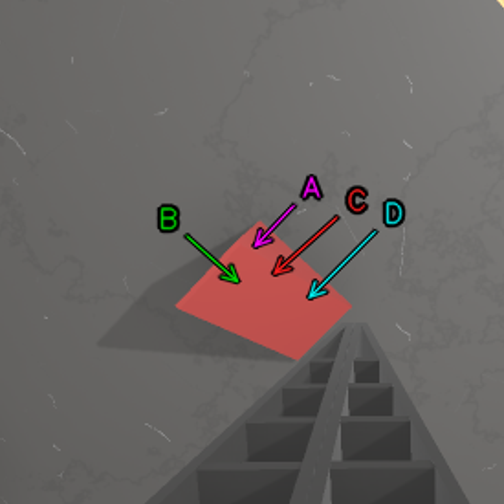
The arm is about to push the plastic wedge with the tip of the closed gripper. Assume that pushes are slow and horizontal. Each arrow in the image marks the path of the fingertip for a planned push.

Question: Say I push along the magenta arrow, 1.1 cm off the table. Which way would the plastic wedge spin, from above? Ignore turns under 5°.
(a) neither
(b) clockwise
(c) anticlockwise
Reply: c
